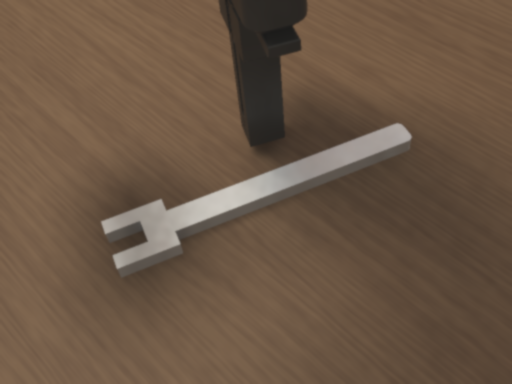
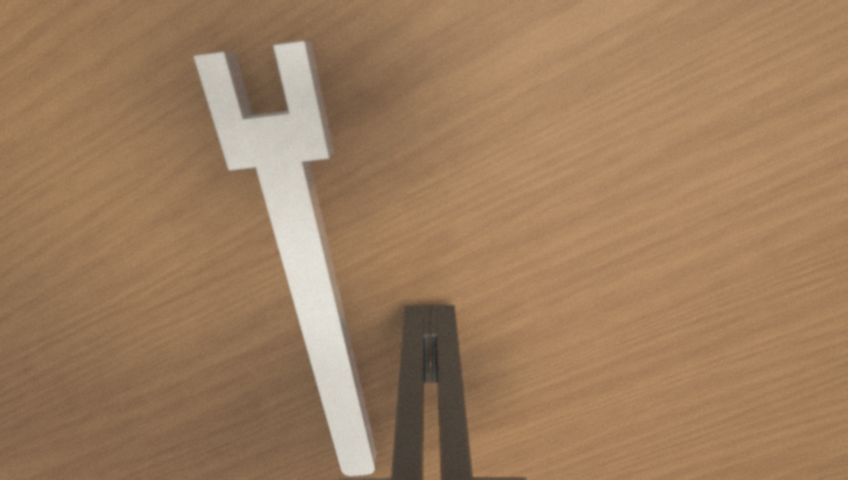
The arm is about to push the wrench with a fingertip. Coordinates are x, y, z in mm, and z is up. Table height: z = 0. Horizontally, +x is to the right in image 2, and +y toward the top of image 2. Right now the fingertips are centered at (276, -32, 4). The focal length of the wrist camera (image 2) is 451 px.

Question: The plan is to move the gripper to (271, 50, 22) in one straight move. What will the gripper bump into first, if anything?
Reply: Nothing

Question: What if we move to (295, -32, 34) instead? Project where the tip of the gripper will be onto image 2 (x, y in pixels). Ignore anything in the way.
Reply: (496, 386)
